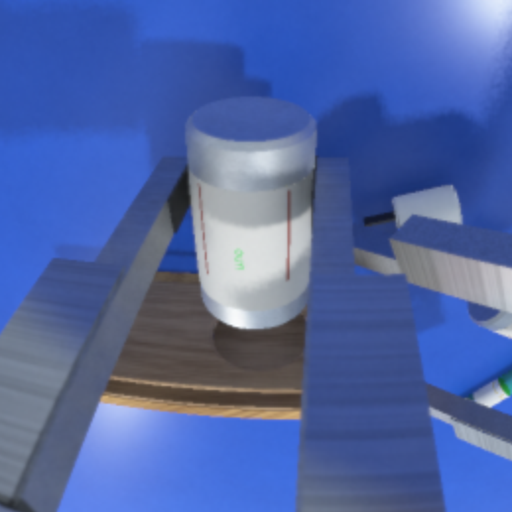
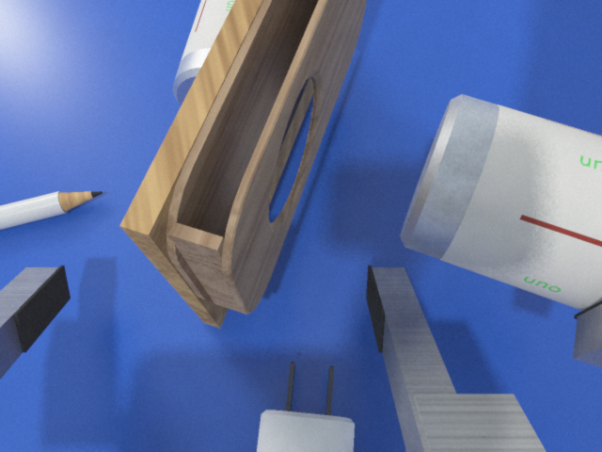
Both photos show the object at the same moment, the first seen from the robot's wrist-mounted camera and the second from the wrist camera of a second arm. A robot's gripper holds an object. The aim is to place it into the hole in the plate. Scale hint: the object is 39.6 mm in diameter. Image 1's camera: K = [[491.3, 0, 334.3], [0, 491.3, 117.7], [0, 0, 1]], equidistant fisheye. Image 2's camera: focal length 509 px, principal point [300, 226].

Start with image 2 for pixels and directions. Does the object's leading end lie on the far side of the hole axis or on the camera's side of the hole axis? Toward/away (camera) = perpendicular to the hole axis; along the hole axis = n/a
Camera's side
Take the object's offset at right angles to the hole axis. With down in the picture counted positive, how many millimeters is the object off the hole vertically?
-4.8 mm
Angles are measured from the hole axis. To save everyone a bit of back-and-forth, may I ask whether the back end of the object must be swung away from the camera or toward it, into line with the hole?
Away
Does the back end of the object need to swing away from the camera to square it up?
Yes
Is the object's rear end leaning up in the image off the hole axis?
No
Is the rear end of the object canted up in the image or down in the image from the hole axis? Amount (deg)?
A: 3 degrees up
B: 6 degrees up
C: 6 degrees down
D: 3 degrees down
D
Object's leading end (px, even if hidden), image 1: [255, 294]
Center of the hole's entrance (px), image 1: [261, 331]
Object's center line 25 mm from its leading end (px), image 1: [253, 241]
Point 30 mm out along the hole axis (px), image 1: [254, 280]
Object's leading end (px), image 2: [424, 170]
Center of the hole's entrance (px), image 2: [297, 153]
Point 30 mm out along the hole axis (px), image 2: [399, 182]
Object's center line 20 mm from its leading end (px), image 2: [503, 196]
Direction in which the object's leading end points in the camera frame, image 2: [-0.93, -0.34, 0.16]
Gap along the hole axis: 34.7 mm
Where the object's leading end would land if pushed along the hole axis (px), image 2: [293, 133]
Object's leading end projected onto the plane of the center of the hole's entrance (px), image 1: [263, 354]
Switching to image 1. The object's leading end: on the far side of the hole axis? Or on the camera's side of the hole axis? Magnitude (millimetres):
13.4 mm to the camera's side
